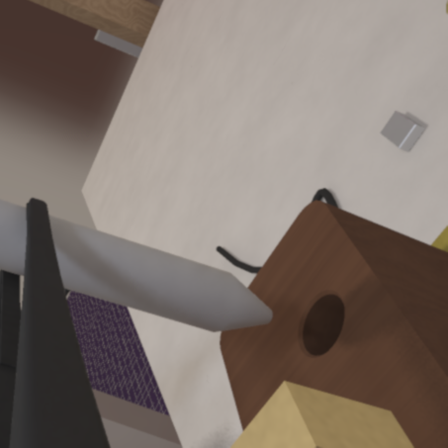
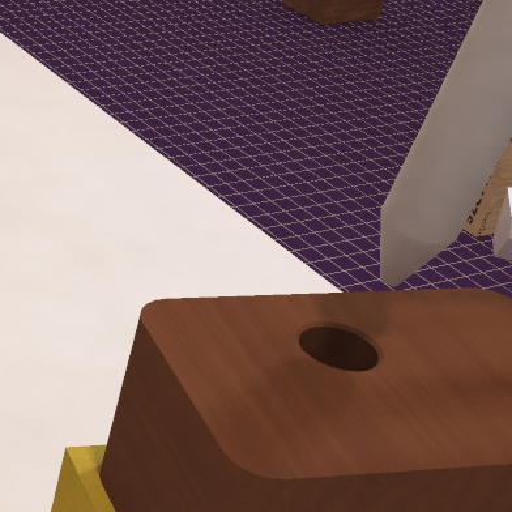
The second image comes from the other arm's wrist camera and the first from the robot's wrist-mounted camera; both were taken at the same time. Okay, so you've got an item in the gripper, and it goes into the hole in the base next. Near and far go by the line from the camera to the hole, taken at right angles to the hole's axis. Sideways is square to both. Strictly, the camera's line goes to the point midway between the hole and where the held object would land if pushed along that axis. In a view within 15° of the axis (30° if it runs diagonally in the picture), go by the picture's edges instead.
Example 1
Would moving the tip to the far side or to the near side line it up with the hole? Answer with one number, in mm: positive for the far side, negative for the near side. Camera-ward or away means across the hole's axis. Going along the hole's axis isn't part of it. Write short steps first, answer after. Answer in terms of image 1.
Image 1: tip at x=267, y=316, hole at x=320, y=323
Image 2: tip at x=388, y=281, hole at x=339, y=345
Let g be the gap along the axis, d the offset away from image 1's camera, and s the offset downward in image 1
s ≈ 3.2 mm
In image 1 it looks 12.0 mm out along the axis: 0.84 g + 0.53 d - 0.01 s = 12.0
In image 2 it looks 16.1 mm out along the axis: 0.86 g - 0.47 d - 0.2 s = 16.1
Solving: g = 17.1 mm, d = -4.4 mm
=> +4.4

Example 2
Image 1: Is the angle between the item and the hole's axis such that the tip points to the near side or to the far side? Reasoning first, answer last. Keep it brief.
Tip at x=267, y=316
50 mm back along its center line: x=91, y=262
If it were straight, that would be at x=90, y=249
The difference has a component of 4.1 px to the near side
At about 0.91 px/mm, that's 4.1 / 0.91 = 4.5 mm
Its back end leans asin(4.5 / 50) = 5° that way, so its tip points to the far side
=> Far side
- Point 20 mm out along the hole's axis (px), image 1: x=254, y=298
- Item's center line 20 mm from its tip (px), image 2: x=431, y=198
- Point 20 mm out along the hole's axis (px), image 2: x=369, y=268
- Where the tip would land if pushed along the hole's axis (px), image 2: x=363, y=346
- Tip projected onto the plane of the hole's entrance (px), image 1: x=325, y=338

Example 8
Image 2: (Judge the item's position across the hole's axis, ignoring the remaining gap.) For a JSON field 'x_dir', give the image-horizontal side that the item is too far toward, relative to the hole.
right
